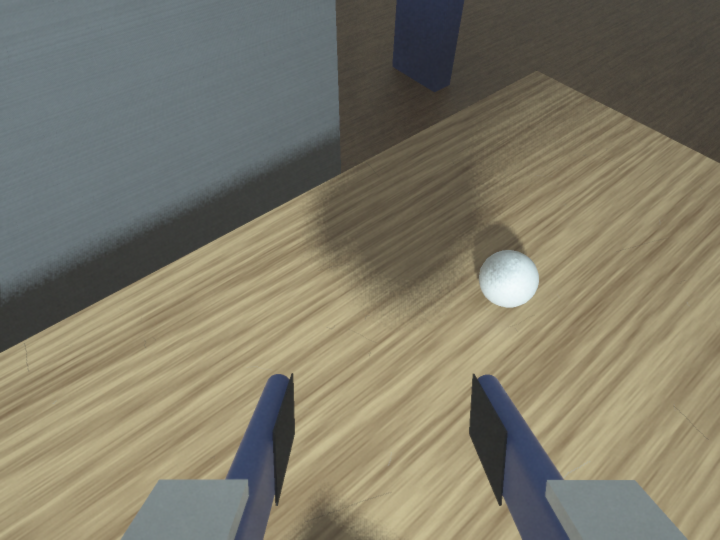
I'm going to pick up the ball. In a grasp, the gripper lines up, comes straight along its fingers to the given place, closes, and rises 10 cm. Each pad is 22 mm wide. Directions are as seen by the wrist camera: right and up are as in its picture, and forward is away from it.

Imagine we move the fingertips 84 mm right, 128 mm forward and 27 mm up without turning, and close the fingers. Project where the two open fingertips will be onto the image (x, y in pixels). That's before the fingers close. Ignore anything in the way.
(462, 297) and (557, 297)

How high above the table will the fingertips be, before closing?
12 mm

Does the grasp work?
Yes

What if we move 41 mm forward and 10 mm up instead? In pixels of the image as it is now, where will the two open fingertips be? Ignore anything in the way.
(308, 350) and (447, 350)

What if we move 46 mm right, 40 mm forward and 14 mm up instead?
(417, 341) and (556, 341)

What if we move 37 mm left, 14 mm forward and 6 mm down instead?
(195, 408) and (357, 408)

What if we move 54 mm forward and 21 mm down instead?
(311, 415) and (441, 416)

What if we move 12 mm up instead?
(294, 365) and (470, 365)

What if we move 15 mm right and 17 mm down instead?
(339, 455) and (515, 456)

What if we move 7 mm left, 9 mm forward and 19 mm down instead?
(277, 451) and (443, 451)
